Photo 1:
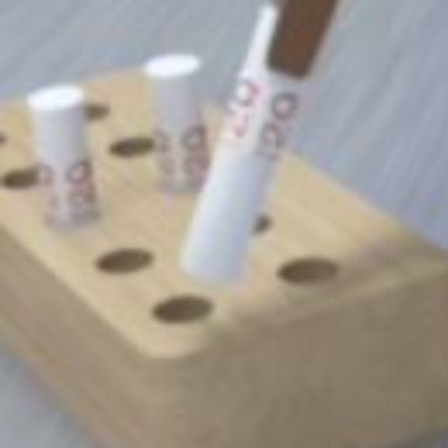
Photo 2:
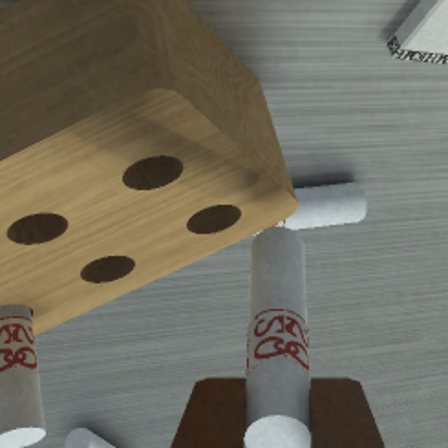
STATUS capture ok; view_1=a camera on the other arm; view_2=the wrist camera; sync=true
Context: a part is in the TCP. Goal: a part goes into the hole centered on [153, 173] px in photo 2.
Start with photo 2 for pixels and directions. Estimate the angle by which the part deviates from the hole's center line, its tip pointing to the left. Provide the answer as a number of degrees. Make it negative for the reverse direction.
-12
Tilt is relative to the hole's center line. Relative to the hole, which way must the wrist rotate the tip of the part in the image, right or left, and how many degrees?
Left, 12 degrees
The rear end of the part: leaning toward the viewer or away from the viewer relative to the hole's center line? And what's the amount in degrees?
toward, 26°
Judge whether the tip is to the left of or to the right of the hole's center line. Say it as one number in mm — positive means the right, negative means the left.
+16.7
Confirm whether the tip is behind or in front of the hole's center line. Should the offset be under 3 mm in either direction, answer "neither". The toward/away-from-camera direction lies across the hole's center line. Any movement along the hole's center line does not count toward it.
behind
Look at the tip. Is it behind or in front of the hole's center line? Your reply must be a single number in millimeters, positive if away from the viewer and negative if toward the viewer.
+17.0
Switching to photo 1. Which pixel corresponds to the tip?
x=206, y=275
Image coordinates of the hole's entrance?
x=307, y=270
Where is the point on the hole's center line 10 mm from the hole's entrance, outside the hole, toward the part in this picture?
x=302, y=213
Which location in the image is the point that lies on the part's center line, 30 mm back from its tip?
x=271, y=83
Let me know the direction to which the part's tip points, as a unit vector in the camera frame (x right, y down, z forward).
[-0.29, 0.93, 0.23]
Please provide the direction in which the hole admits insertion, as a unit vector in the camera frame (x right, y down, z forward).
[0.14, 0.88, 0.45]
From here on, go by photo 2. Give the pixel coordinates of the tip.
x=277, y=245
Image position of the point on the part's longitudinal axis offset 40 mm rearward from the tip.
x=277, y=438
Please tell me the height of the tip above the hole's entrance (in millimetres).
9.7 mm
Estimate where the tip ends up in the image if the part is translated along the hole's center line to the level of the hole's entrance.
x=263, y=196
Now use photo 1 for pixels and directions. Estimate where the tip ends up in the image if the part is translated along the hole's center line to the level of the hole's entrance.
x=212, y=332
